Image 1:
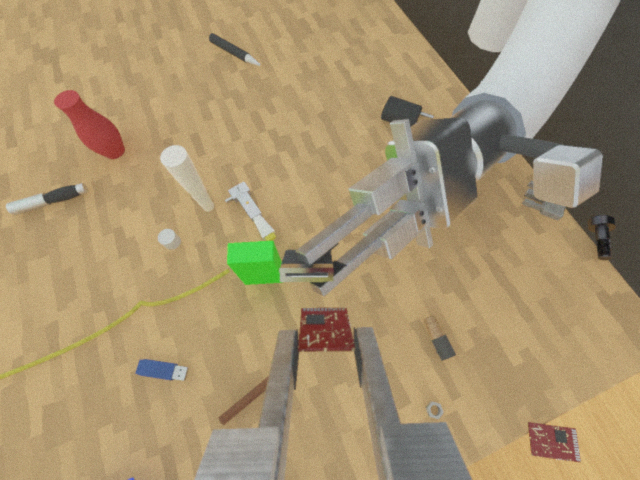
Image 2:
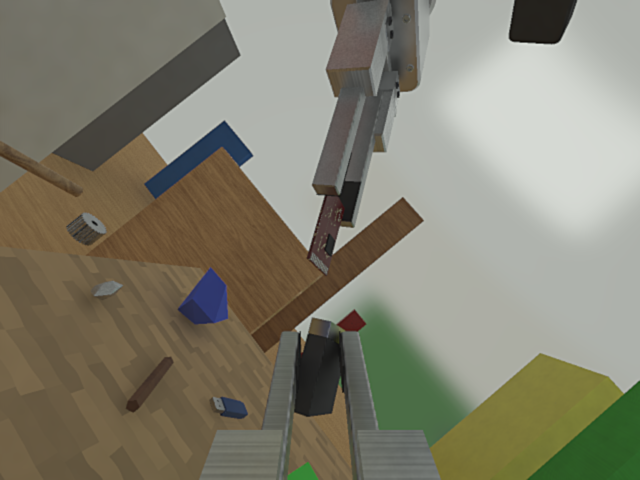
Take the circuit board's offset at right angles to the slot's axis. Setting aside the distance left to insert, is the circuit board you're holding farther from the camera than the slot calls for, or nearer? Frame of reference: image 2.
Nearer

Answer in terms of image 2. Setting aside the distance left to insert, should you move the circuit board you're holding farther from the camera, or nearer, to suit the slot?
Farther

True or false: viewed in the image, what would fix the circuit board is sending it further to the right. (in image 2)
True

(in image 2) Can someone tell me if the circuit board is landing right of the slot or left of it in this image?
It's landing left of it.

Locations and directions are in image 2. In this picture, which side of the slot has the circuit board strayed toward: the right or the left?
It has strayed toward the left.
